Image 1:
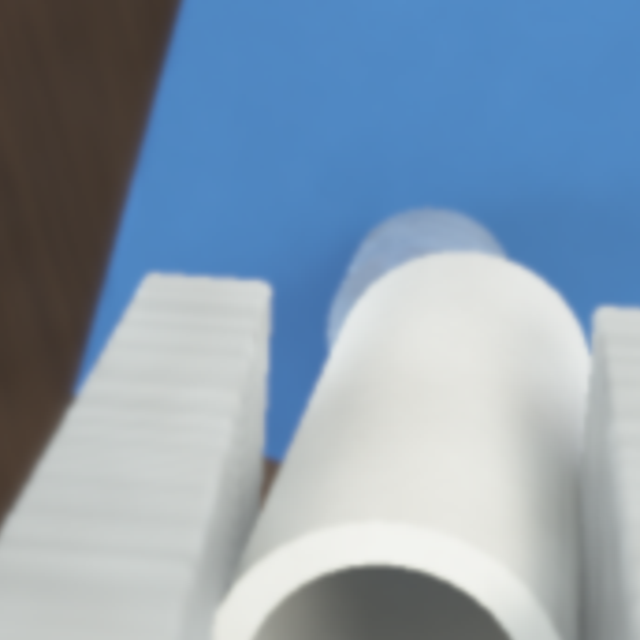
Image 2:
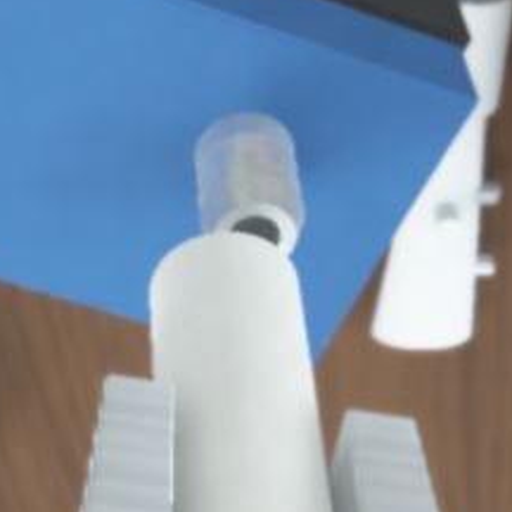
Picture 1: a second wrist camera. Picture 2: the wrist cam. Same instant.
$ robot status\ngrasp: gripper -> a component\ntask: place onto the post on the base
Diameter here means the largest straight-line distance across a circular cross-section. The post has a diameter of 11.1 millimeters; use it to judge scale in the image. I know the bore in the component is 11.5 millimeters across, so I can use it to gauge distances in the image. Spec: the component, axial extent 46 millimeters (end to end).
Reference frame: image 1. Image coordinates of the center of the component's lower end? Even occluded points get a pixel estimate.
(461, 376)
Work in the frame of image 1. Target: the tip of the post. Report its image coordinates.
(411, 350)
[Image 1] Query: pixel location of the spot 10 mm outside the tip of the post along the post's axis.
(396, 396)
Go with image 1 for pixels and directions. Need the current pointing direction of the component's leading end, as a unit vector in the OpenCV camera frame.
[0.15, -0.21, 0.97]
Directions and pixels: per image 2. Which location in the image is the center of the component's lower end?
(223, 289)
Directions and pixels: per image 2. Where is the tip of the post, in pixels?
(254, 237)
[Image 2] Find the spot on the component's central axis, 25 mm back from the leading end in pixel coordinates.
(240, 467)
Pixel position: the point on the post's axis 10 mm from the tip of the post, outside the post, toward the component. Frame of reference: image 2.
(261, 298)
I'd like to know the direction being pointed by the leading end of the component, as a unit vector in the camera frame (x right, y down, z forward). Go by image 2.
[0.01, -0.66, 0.75]
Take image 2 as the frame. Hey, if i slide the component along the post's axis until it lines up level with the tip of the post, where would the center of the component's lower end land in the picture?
(219, 240)
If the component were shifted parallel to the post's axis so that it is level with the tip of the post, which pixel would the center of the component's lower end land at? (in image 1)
(470, 340)
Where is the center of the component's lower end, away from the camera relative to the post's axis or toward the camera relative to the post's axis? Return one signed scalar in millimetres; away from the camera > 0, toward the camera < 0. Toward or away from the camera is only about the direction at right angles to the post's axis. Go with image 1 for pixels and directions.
-1.6
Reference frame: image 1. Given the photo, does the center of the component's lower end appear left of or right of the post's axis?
Right
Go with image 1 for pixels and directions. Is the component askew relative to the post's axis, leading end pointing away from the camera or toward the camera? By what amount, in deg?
0 deg
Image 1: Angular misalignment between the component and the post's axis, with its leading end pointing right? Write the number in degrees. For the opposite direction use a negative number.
0
